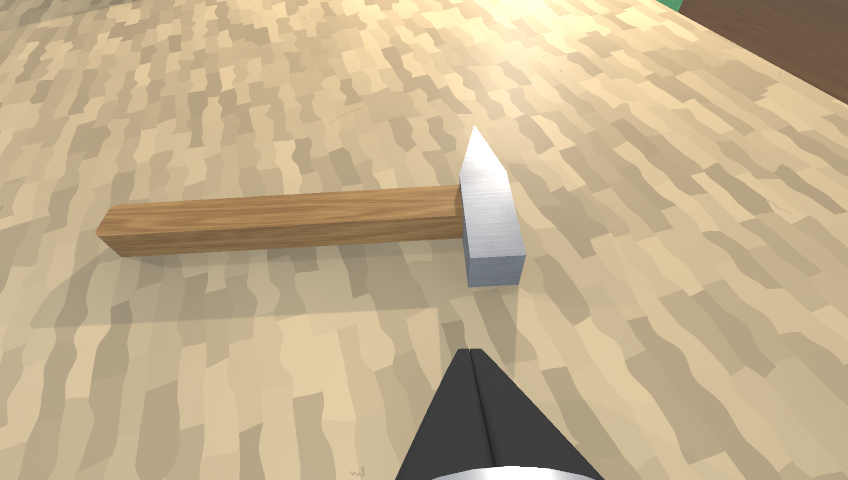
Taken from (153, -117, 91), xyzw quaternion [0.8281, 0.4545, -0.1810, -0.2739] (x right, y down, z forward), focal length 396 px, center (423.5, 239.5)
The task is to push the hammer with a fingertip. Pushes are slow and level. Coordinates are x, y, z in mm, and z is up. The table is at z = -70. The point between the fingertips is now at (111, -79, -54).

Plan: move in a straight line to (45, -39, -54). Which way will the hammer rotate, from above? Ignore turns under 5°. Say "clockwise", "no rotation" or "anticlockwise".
no rotation

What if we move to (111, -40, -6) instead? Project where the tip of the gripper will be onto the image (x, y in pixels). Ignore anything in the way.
(582, 235)
